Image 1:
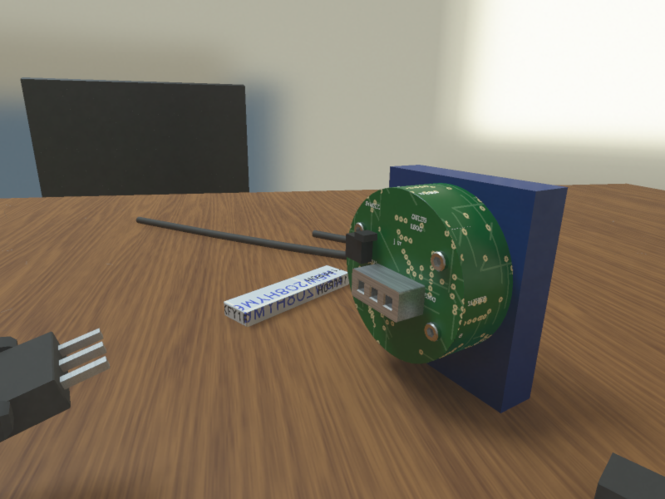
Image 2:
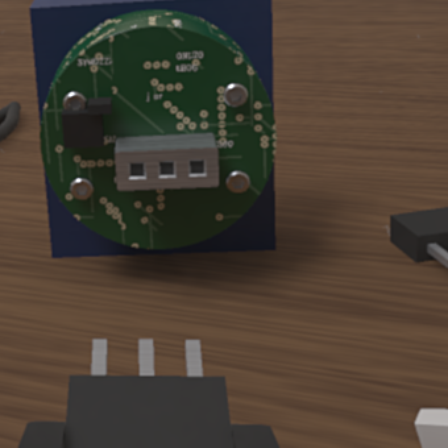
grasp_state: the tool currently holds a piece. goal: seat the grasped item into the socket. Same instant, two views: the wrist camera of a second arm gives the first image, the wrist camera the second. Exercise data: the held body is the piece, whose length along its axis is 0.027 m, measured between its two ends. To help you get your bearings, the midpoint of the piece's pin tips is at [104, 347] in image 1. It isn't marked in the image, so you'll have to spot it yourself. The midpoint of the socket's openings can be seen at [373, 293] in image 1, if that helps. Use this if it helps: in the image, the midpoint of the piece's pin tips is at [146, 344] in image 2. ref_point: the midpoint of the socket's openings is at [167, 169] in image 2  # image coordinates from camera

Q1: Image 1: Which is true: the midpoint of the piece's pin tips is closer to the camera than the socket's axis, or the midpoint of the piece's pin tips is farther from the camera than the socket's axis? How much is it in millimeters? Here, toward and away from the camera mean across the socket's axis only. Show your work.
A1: Image 1: leading end at [104, 347], socket at [373, 293]
Image 2: leading end at [146, 344], socket at [167, 169]
Let g be the gap along the axis, d the offset away from image 1's camera, and s the offset downward in image 1
s ≈ -3.3 mm
In image 1 it looks 73.0 mm out along the axis: 0.82 g + 0.57 d + 0.01 s = 73.0
In image 2 it looks -6.3 mm across the axis (right is positive): -0.9 d + 0.43 s = -6.3
Solving: g = 85.3 mm, d = 5.4 mm
Answer: Farther, 5.4 mm

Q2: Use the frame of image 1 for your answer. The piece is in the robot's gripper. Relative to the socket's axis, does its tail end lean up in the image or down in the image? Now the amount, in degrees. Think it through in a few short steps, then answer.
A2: Leading end at [104, 347]
20 mm back along its center line: [20, 384]
If it were straight, that would be at [12, 368]
The difference has a component of 18.0 px down in the image
At about 4.11 px/mm, that's 18.0 / 4.11 = 4.4 mm
Its tail end leans asin(4.4 / 20) = 13° that way, so its leading end points up in the image
Answer: Down, 13°

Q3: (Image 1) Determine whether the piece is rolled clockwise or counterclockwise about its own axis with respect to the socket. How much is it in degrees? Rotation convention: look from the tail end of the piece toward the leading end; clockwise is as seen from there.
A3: Clockwise, 2°

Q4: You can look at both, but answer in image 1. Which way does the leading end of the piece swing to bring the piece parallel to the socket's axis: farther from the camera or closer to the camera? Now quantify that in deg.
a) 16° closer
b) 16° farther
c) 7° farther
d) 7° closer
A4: c

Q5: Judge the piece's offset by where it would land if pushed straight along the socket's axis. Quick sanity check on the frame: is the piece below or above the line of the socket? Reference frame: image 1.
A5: Above

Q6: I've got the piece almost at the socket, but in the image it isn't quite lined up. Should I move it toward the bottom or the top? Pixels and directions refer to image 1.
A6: bottom
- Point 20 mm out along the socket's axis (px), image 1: [325, 305]
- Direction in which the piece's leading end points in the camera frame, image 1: [0.83, -0.38, 0.41]
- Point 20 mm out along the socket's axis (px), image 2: [169, 198]
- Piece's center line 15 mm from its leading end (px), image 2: [147, 415]
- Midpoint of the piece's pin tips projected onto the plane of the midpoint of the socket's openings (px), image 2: [143, 168]
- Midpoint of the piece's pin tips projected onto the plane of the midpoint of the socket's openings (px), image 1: [363, 287]
